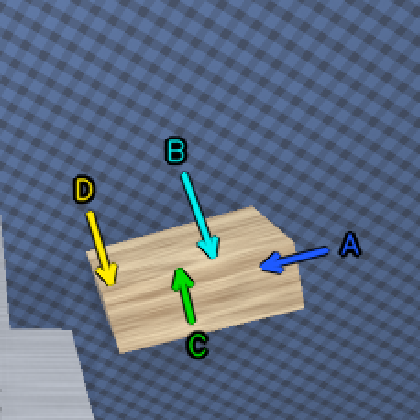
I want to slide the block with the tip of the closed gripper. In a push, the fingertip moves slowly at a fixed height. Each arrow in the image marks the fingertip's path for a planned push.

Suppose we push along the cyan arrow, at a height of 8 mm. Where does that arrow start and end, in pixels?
From [184, 175] to [213, 254]

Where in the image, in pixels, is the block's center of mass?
[187, 278]

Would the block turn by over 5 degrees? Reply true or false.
true
